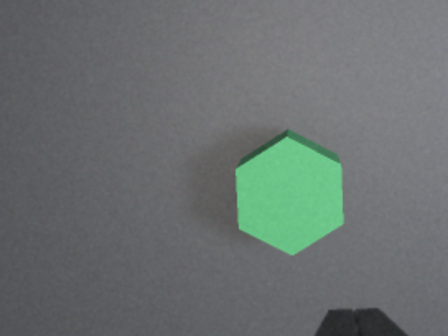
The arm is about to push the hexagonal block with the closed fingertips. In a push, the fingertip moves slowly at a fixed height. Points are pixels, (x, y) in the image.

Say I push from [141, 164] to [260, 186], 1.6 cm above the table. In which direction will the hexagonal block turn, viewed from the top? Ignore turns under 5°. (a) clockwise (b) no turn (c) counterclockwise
b
